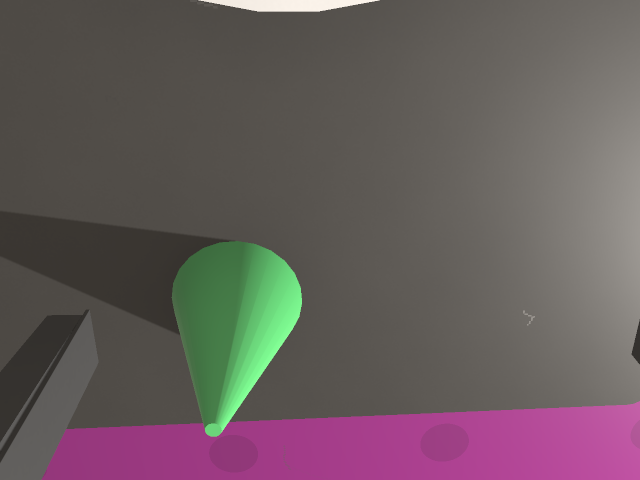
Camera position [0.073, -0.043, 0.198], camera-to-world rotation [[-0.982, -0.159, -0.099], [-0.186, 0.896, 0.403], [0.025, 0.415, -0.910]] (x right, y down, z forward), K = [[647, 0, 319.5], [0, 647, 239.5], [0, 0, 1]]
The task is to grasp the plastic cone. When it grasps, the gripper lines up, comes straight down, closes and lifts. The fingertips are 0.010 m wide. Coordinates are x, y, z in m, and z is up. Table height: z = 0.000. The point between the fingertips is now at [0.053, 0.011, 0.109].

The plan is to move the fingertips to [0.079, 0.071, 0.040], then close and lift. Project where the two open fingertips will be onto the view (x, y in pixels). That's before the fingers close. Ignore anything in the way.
[64, 366] and [366, 362]

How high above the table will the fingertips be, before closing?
0.040 m

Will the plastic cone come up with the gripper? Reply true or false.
true

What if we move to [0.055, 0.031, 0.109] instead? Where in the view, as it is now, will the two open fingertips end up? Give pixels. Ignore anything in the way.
[75, 430] and [578, 421]

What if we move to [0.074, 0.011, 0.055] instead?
[71, 195] and [446, 191]
